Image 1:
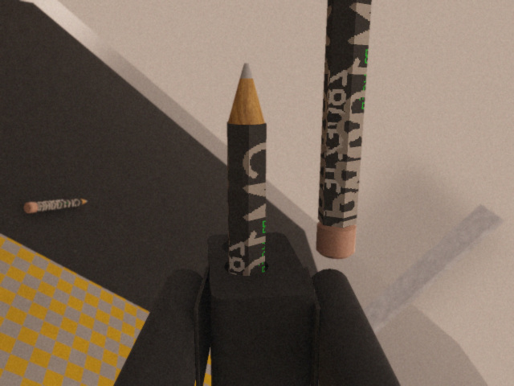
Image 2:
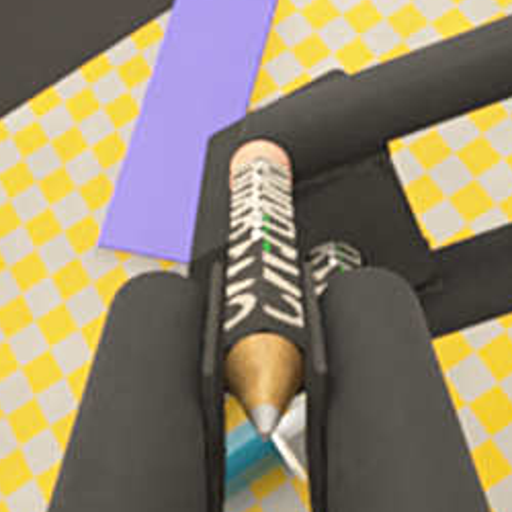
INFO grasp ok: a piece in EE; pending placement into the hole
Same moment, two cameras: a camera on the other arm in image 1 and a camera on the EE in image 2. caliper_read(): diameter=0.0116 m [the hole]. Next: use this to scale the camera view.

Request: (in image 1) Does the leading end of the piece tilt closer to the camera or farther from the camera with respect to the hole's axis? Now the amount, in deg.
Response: 0.0 degrees

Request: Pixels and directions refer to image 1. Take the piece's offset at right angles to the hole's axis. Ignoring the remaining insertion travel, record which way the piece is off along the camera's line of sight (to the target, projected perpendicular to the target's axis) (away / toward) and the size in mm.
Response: Toward, 6.6 mm

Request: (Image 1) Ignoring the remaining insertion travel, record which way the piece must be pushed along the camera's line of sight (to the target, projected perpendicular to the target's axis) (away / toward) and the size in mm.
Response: Away, 6.6 mm
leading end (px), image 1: (334, 252)
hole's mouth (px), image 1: (241, 246)
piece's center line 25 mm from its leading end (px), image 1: (340, 162)
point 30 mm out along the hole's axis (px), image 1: (241, 144)
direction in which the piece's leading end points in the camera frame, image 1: [-0.01, 0.97, 0.26]
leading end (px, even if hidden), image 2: (260, 168)
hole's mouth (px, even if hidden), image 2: (268, 306)
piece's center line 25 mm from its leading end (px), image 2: (261, 215)
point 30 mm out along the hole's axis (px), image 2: (271, 384)
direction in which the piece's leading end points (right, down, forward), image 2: [0.01, -0.22, 0.98]
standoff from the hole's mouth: 1.7 mm
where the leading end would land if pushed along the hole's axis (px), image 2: (260, 165)
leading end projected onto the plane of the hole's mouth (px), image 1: (334, 258)
